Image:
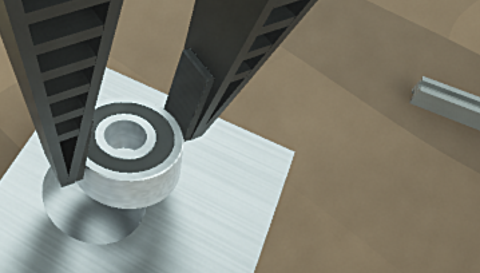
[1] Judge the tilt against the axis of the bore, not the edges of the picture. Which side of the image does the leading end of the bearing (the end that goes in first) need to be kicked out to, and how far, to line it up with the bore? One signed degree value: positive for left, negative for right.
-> 9°
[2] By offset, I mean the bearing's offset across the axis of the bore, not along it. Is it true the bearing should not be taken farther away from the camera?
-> Yes
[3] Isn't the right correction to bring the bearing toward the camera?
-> Yes
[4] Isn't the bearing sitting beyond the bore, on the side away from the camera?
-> Yes
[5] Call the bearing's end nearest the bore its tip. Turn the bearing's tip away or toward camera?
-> away
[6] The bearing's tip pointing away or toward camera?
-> toward
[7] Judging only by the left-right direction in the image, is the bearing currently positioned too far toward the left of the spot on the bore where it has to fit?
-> No
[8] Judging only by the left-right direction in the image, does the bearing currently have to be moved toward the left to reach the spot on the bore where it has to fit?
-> Yes
